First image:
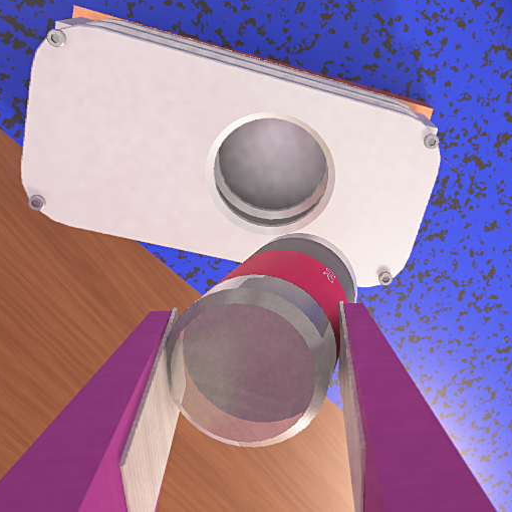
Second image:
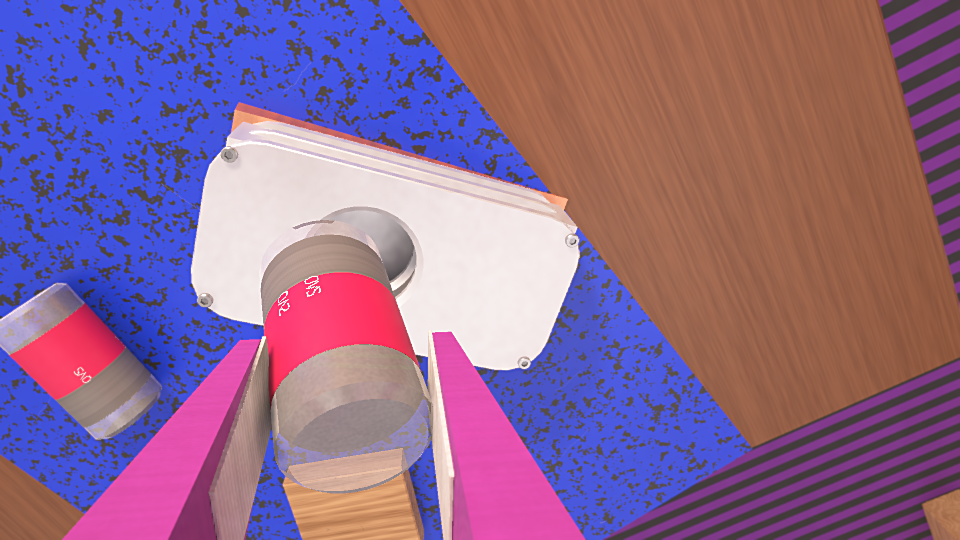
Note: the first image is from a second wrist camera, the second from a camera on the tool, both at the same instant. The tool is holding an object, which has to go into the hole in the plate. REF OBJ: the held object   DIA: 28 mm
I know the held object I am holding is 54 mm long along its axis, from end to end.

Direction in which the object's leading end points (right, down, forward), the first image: [0.05, -0.18, 0.98]
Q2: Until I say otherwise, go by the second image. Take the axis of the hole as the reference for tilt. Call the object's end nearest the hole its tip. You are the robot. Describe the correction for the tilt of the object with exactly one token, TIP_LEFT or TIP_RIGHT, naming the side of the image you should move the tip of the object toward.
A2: TIP_RIGHT
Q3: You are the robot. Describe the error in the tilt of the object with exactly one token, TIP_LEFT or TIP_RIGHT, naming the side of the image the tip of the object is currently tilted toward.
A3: TIP_LEFT
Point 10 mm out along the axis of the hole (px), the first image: (270, 186)
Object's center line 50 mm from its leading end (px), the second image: (356, 428)
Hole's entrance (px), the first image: (271, 176)
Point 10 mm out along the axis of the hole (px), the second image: (361, 278)
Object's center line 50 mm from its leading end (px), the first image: (249, 363)
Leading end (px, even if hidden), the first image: (302, 286)
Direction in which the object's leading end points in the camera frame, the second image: [-0.31, -0.57, 0.76]
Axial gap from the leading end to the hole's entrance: 39 mm
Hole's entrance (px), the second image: (362, 264)
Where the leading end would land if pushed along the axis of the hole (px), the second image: (332, 212)
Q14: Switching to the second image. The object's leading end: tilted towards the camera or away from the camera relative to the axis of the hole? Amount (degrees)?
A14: Towards, 10°
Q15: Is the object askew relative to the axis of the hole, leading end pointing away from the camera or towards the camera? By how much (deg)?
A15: Towards, 10°
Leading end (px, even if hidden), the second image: (321, 266)
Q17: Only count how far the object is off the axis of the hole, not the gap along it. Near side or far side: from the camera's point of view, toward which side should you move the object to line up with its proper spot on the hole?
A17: Far side
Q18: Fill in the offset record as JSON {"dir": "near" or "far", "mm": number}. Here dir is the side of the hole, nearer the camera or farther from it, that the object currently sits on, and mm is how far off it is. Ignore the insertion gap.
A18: {"dir": "near", "mm": 16}
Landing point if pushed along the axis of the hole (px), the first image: (300, 229)
